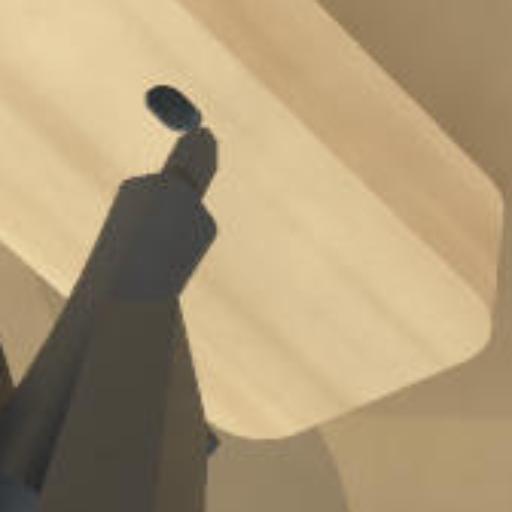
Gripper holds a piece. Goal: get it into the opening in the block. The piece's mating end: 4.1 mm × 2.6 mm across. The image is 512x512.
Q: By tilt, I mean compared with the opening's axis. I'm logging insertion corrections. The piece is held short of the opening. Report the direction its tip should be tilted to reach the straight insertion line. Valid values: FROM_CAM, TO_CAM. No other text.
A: FROM_CAM
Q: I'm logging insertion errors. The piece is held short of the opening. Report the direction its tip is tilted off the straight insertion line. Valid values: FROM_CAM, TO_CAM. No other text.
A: TO_CAM
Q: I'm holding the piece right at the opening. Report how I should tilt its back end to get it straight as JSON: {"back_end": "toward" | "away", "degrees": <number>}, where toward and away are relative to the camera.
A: {"back_end": "toward", "degrees": 4}
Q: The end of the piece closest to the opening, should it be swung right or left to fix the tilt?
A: It should be swung left.
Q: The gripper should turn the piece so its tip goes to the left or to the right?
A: So the tip goes to the left.
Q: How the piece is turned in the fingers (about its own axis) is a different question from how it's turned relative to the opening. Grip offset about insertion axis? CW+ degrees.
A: -23°
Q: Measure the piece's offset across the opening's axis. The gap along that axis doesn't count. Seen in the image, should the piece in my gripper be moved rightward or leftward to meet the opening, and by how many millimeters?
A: Leftward, 3.2 mm
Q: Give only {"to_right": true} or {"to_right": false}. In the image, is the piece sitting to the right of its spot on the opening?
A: {"to_right": true}
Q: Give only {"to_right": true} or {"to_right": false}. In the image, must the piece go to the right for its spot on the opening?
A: {"to_right": false}
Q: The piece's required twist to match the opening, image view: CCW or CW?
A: CCW
